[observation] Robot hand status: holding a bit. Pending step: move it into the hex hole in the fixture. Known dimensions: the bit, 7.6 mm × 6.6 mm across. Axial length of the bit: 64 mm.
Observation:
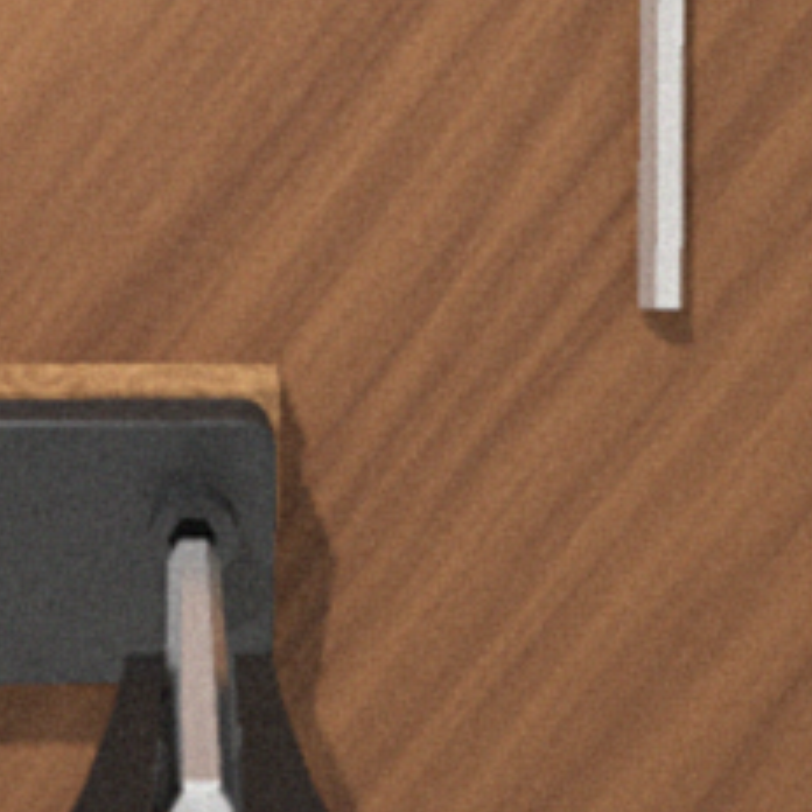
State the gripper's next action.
It's lined up and straight, so slide it straight in.

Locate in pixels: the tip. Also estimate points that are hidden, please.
x=193, y=559

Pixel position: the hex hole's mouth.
x=193, y=539

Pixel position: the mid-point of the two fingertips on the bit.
x=199, y=681

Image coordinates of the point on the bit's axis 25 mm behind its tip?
x=195, y=637

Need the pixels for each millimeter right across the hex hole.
6.5

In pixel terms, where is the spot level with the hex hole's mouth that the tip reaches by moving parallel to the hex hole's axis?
x=192, y=539

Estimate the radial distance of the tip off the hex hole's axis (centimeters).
0.01
